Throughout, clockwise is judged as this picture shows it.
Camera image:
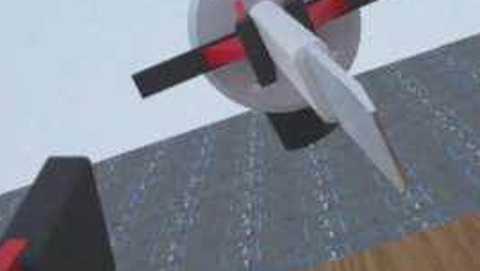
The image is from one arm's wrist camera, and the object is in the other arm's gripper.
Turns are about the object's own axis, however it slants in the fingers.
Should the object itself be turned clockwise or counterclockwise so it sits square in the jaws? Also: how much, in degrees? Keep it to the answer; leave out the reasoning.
Clockwise, 4 deg
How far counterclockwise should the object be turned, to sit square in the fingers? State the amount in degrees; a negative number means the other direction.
-4
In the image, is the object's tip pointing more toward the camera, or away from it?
Toward
